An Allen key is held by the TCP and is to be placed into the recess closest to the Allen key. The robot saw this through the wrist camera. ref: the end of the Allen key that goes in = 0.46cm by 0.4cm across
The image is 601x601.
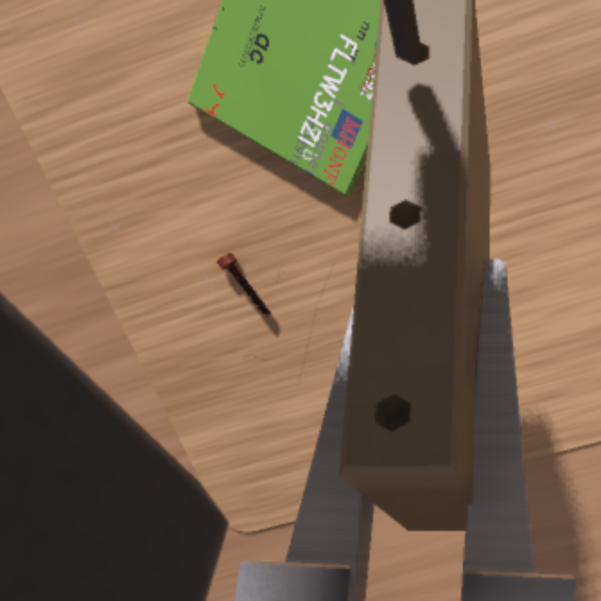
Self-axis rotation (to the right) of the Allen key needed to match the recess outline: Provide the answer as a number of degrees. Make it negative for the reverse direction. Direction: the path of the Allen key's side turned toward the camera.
-13

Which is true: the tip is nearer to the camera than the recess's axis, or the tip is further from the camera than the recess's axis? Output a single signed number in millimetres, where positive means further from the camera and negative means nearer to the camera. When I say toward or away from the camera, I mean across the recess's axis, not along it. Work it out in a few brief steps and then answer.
Tip at [408, 51], recess at [415, 52]
Gap along the axis ≈ 5.4 mm
Pushed straight in, it lands at [414, 81]
Its miss has a component of 27.8 px nearer to the camera
Scale that way ≈ 4.88 px/mm
Offset = 27.8 / 4.88 = 5.7 mm
So: -5.7

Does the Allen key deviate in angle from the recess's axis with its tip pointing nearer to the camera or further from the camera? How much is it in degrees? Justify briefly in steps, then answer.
If it were straight, the Allen key would be seen about 50° from end-on
It's seen about 48° from end-on
Its tail end leans 50 - 48 = 2° nearer to the camera, so its tip points further from the camera
So: Further, 2°

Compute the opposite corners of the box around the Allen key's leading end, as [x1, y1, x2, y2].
[393, 39, 422, 62]

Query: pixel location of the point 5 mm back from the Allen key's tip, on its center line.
[402, 20]

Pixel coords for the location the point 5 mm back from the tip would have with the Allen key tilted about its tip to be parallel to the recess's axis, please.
[401, 20]
